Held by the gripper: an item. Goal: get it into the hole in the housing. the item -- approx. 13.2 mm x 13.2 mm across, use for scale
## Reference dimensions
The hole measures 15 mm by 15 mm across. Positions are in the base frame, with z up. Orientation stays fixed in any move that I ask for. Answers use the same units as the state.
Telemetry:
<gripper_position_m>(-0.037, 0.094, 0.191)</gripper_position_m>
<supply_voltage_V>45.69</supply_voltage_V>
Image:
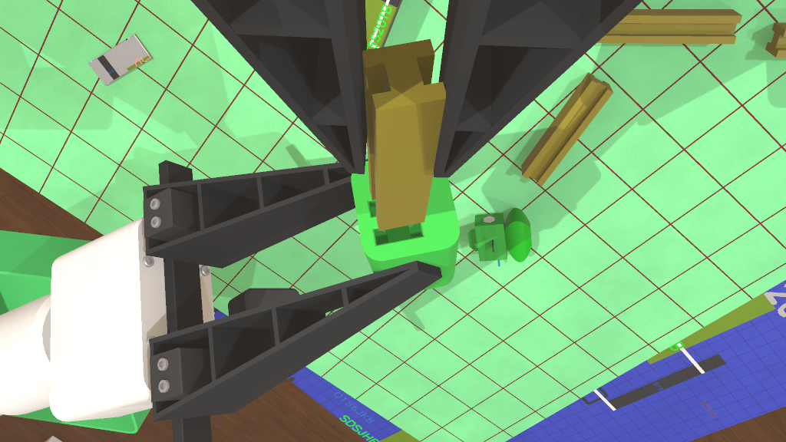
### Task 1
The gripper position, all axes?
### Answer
(-0.037, 0.094, 0.191)
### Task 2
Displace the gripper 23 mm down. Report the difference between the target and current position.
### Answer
(0.000, 0.000, -0.023)
